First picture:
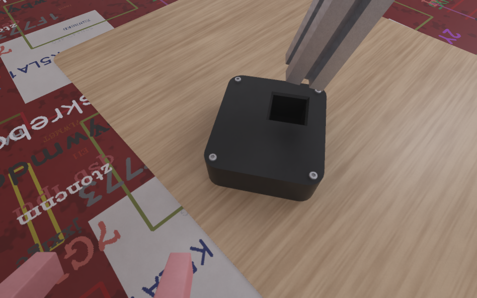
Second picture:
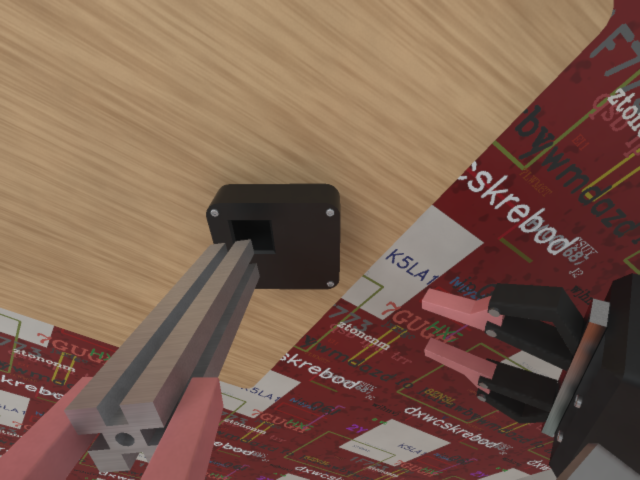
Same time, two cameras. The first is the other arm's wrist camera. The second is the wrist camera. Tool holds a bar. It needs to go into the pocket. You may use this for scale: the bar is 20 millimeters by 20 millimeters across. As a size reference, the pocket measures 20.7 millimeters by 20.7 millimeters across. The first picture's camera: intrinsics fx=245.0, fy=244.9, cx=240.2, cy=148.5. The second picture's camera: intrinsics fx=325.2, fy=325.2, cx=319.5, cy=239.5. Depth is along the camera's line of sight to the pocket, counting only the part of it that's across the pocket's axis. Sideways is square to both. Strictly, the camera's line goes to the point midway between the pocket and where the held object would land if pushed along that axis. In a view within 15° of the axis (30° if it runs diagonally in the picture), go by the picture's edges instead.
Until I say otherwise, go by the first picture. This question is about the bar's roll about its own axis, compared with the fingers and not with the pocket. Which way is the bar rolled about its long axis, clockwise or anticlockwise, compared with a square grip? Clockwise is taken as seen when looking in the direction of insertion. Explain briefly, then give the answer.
Across its tip, its midline runs from (285, 67) to (320, 77)
Square in the fingers, that would run from (285, 65) to (321, 79)
So it's rolled about 8° anticlockwise
Answer: anticlockwise
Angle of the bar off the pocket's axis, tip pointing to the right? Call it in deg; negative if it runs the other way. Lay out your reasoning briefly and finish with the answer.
Tip at (303, 72)
30 mm back along its center line: (337, 19)
If it were straight, that would be at (318, 14)
The difference has a component of 19.6 px to the right
At about 2.47 px/mm, that's 19.6 / 2.47 = 7.9 mm
Its back end leans asin(7.9 / 30) = 15° that way, so its tip points to the left
Answer: -15
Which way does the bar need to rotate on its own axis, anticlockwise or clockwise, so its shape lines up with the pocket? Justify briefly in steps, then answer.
Across its tip, its midline runs from (285, 67) to (320, 77)
Matched to the pocket, that would run from (285, 65) to (321, 79)
So it's rolled about 8° anticlockwise
Answer: clockwise
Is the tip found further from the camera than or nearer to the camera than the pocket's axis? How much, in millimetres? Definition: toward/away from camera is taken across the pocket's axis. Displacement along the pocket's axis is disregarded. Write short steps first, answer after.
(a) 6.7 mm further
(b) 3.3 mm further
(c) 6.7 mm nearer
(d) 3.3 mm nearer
The first picture: tip at (303, 72), pocket at (288, 107)
The second picture: tip at (235, 260), pocket at (252, 237)
Let g be the gap along the axis, d the offset away from the first picture's camera, and s the offset to the right in the first picture
s ≈ 3.4 mm
In the first picture it looks 19.1 mm out along the axis: 0.69 g + 0.72 d - 0.01 s = 19.1
In the second picture it looks -4.2 mm across the axis (right is positive): -0.95 d - 0.32 s = -4.2
Solving: g = 24.3 mm, d = 3.3 mm
Answer: b
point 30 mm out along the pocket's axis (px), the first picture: (298, 65)
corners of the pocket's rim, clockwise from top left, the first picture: (273, 93), (307, 98), (304, 123), (268, 118)
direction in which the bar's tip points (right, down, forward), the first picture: [-0.25, 0.47, 0.85]
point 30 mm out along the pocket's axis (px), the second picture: (240, 274)
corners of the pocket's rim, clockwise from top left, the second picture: (230, 221), (268, 221), (273, 252), (237, 252)
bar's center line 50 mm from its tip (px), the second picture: (197, 322)
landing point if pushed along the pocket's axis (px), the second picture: (246, 232)
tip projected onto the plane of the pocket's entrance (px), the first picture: (295, 105)
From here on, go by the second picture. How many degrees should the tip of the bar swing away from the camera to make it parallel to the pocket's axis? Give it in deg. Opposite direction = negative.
-14
